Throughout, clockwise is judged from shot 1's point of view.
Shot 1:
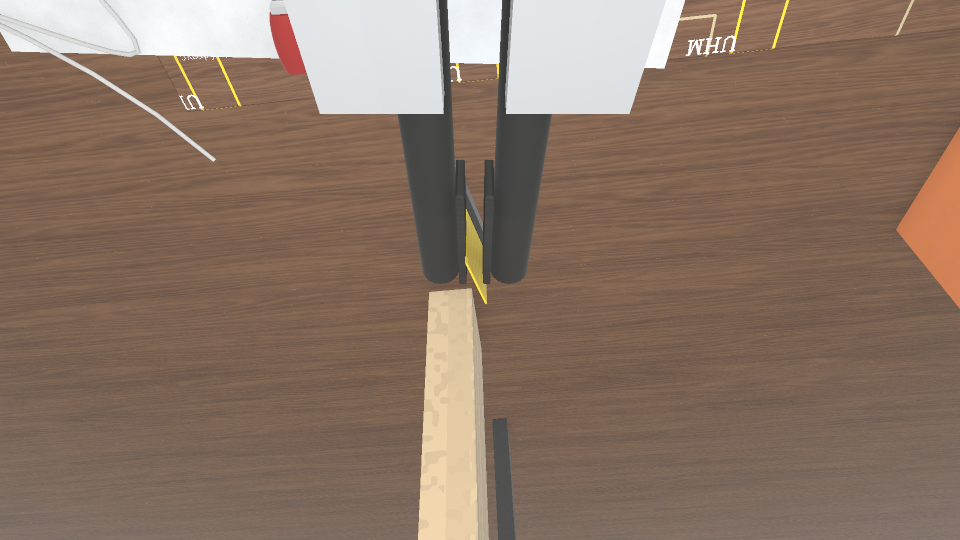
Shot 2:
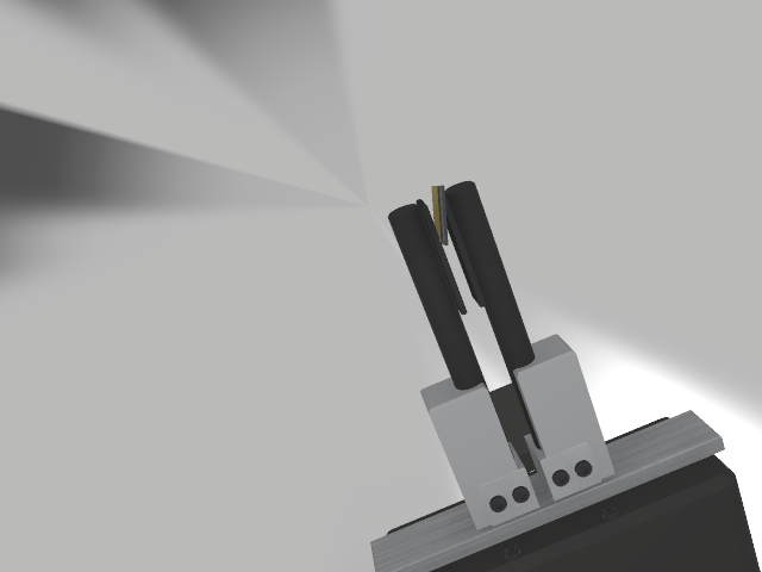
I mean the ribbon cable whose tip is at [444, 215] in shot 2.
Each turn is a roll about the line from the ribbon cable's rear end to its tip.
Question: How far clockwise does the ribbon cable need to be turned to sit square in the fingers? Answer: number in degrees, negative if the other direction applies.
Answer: 18
